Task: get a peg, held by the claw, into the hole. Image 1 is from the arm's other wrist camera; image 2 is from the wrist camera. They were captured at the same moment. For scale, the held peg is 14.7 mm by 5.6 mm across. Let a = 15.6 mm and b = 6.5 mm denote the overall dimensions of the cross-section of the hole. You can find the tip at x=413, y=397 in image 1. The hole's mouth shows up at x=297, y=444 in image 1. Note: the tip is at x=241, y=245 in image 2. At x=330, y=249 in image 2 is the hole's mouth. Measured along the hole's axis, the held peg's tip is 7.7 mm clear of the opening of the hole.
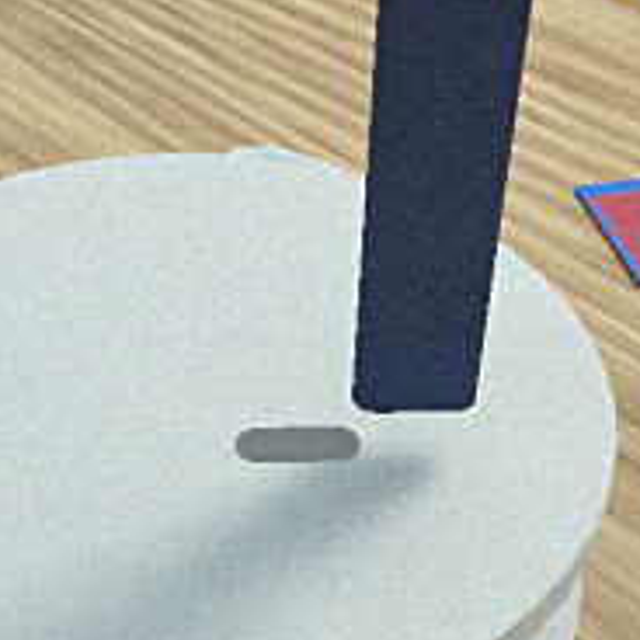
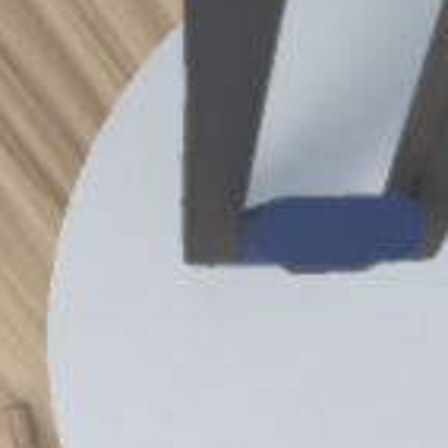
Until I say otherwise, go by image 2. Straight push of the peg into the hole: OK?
No. Move the peg 13.6 mm right. Then guide it straight in.
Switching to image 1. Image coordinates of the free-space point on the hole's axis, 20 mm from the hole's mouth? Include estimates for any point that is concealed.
x=301, y=312
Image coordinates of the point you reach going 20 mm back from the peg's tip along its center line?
x=428, y=255
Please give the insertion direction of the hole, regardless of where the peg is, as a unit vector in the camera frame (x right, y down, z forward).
[0.02, 0.74, 0.68]
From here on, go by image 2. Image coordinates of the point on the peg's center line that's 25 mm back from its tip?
x=266, y=241
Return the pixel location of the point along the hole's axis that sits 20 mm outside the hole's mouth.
x=358, y=246
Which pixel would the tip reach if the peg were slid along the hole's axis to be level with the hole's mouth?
x=235, y=246
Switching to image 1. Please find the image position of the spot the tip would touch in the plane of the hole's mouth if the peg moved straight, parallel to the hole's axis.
x=408, y=445
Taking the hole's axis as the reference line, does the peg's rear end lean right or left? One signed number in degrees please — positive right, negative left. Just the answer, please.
0
